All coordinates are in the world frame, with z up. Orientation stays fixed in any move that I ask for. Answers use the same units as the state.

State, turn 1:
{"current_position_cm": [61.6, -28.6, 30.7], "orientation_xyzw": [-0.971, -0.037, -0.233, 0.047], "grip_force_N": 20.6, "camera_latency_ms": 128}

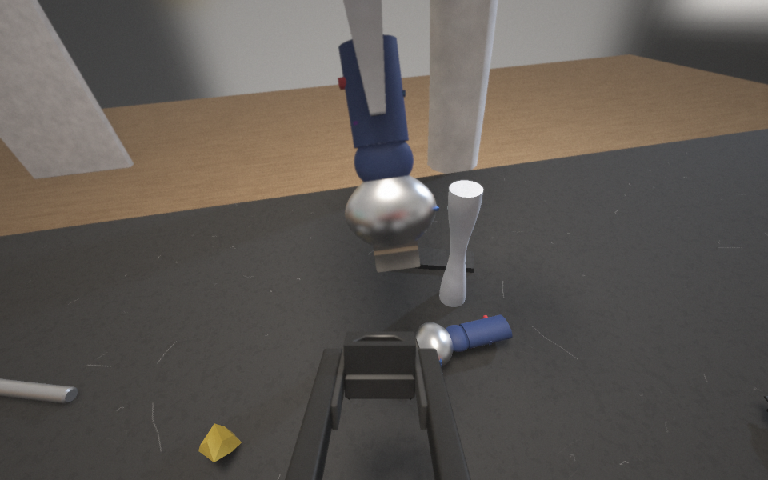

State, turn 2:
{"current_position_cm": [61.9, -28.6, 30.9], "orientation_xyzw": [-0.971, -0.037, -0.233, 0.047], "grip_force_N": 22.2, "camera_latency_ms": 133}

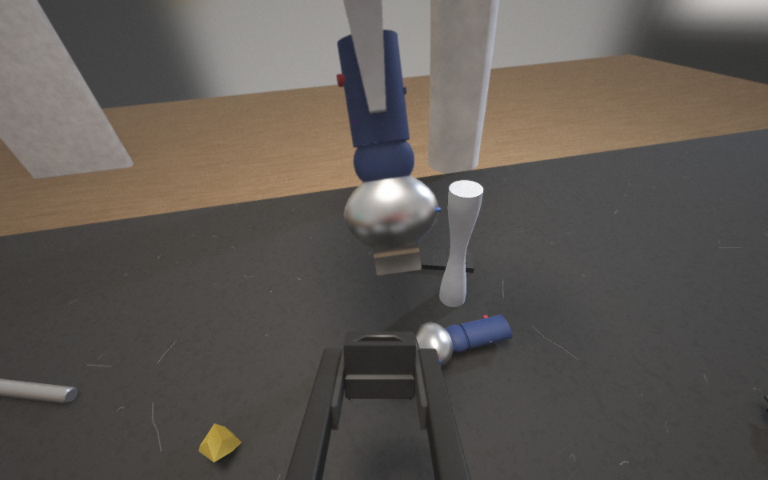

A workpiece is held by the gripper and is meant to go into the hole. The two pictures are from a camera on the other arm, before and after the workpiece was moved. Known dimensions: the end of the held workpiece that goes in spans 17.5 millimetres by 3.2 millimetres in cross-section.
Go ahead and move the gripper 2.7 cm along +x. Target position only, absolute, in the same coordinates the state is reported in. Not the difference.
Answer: [64.6, -28.6, 30.9]
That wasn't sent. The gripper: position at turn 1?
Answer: [61.6, -28.6, 30.7]
